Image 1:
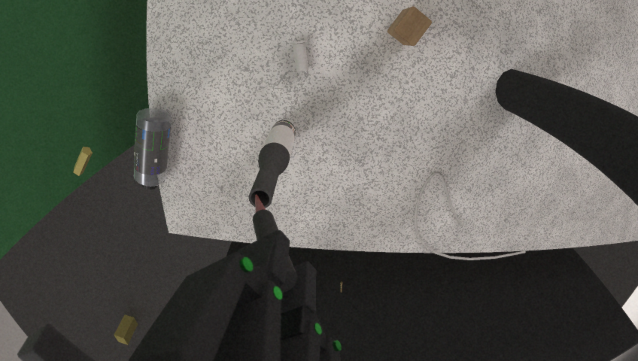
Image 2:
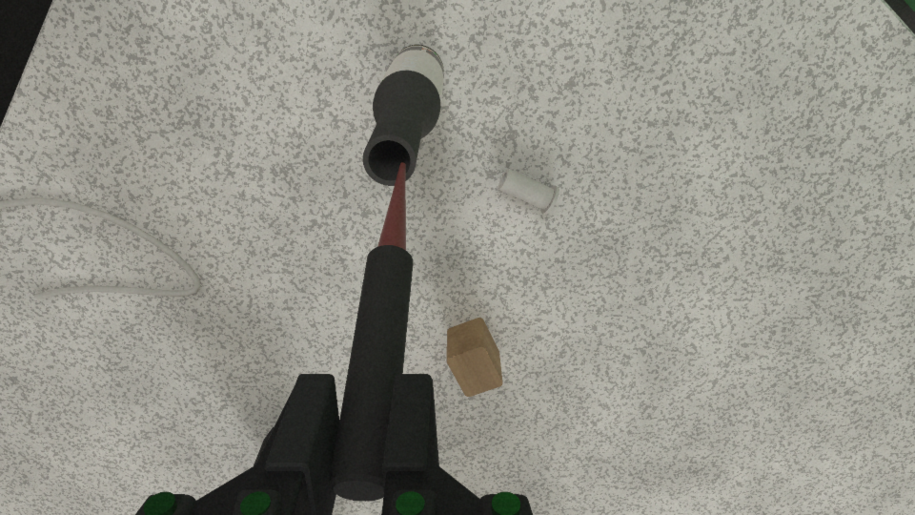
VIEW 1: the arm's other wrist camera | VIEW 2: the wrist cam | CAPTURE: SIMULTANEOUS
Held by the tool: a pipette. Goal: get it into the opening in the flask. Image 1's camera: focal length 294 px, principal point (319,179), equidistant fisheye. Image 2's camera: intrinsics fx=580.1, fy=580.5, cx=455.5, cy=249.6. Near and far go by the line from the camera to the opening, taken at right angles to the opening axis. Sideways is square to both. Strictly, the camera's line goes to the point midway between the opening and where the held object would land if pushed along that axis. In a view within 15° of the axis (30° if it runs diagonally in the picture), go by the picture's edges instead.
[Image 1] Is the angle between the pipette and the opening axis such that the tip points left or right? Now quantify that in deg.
left, 12 deg
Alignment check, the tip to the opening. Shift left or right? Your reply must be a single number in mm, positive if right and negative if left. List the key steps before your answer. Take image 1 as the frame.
Tip at (256,195), opening at (260,198)
Gap along the axis ≈ 2.7 mm
Pushed straight in, it lands at (256,193)
Its miss has a component of 4.8 px left
Scale that way ≈ 1.35 px/mm
Offset = 4.8 / 1.35 = 3.6 mm
=> +3.6
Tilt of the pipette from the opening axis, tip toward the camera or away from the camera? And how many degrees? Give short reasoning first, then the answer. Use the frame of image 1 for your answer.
Tip at (256,195)
50 mm back along its center line: (264,224)
If it were straight, that would be at (241,238)
The difference has a component of 17.4 px toward the camera
At about 1.33 px/mm, that's 17.4 / 1.33 = 13.1 mm
Its tail end leans asin(13.1 / 50) = 15° that way, so its tip points away from the camera
=> away, 15 deg
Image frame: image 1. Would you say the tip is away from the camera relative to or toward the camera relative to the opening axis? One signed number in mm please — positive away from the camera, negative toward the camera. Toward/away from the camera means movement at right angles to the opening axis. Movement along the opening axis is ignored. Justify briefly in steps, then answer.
Image 1: tip at (256,195), opening at (260,198)
Image 2: tip at (402,164), opening at (389,160)
Let g be the gap along the axis, d the offset away from image 1's camera, and s the offset to the right in image 1
s ≈ -3.6 mm
In image 1 it looks -1.2 mm out along the axis: 0.54 g + 0.84 d + 0.01 s = -1.2
In image 2 it looks -0.2 mm out along the axis: 0.33 g - 0.54 d + 0.77 s = -0.2
Solving: g = 2.7 mm, d = -3.1 mm
=> -3.1
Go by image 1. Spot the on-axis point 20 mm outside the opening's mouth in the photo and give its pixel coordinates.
(255,213)
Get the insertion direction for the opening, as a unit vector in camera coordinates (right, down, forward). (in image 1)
[0.00, -0.45, 0.89]
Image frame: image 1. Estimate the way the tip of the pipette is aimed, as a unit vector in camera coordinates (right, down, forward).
[-0.29, -0.28, 0.91]
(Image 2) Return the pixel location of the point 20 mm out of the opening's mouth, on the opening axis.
(382,181)
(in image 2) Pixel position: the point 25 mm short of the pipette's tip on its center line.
(395,217)
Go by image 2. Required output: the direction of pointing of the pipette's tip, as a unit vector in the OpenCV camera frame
[0.02, -0.73, 0.69]
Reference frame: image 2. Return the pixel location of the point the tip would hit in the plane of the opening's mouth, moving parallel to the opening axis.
(403,162)
